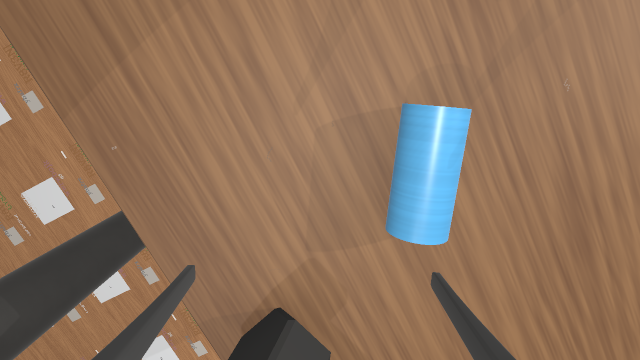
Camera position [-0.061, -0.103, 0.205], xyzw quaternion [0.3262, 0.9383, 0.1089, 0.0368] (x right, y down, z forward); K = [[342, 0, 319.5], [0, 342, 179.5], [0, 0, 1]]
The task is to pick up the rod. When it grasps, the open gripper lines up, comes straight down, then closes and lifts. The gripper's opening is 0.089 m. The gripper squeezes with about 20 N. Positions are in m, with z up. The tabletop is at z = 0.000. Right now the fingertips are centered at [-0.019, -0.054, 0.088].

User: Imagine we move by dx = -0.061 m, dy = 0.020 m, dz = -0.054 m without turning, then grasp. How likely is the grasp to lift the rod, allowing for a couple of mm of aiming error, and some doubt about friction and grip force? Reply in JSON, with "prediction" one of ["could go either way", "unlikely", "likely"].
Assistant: {"prediction": "unlikely"}
